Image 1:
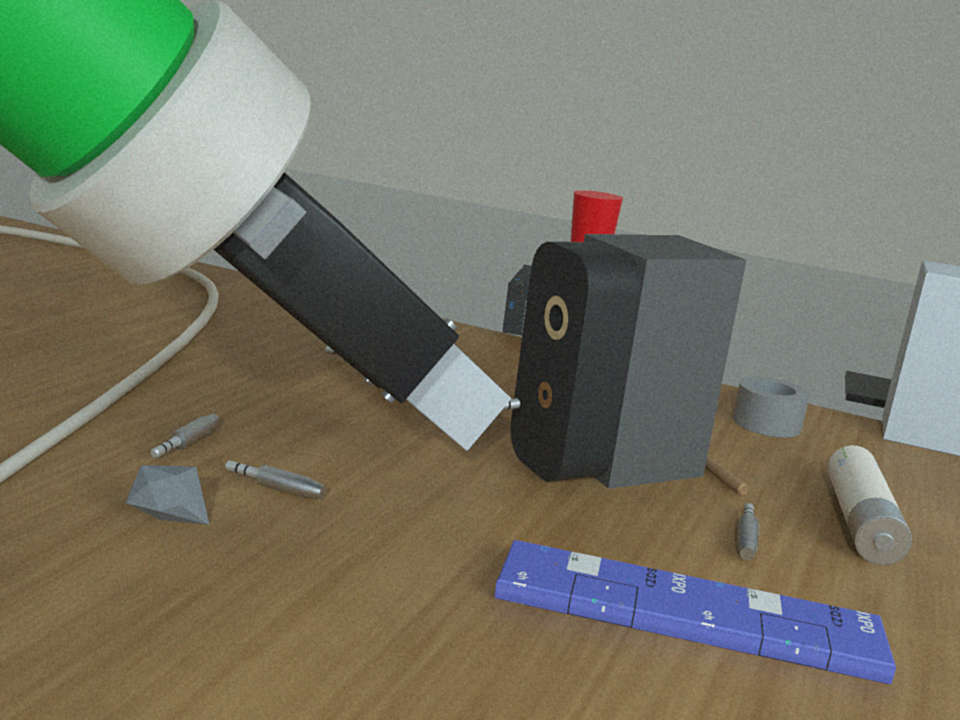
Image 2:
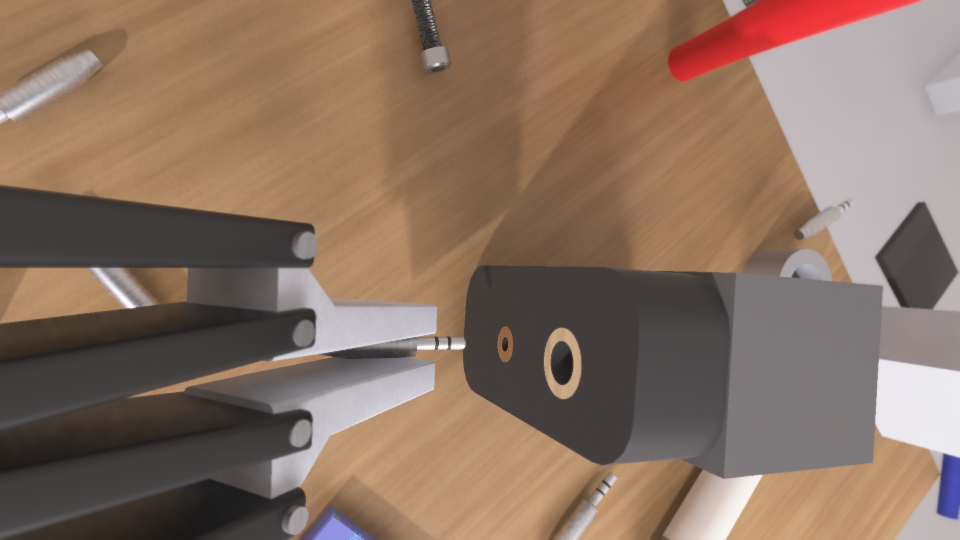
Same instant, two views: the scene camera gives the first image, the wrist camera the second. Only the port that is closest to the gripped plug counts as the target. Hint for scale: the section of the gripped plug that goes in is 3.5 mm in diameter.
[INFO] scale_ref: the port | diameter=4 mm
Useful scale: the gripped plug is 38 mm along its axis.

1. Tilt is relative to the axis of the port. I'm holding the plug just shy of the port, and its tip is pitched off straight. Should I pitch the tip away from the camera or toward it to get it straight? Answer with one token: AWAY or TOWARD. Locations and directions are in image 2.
AWAY
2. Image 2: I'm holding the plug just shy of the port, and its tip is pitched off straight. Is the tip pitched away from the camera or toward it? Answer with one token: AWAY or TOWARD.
TOWARD
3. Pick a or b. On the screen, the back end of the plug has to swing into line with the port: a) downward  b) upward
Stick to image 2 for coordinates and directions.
b
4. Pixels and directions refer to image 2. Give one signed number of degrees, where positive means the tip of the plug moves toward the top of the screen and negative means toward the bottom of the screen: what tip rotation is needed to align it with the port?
-2
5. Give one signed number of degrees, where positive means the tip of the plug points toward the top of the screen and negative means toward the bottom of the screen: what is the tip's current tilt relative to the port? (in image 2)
2
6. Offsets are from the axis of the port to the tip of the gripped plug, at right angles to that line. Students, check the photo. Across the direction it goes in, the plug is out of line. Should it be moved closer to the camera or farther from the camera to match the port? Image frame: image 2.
Closer
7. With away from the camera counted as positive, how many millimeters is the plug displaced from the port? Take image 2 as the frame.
2.4 mm
